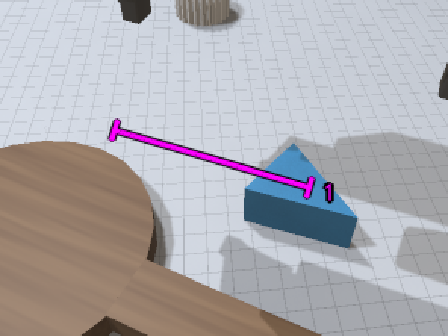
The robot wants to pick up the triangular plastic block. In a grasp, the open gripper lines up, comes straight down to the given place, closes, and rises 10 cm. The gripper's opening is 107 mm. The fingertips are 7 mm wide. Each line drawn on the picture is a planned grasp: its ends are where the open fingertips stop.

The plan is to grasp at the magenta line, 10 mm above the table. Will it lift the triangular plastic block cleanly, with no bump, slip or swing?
No.
